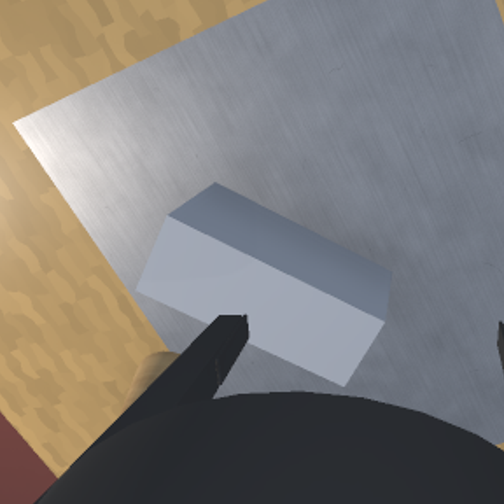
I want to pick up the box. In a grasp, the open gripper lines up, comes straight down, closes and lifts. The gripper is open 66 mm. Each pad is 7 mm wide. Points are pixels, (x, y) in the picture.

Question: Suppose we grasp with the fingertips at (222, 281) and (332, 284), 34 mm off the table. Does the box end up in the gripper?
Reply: No
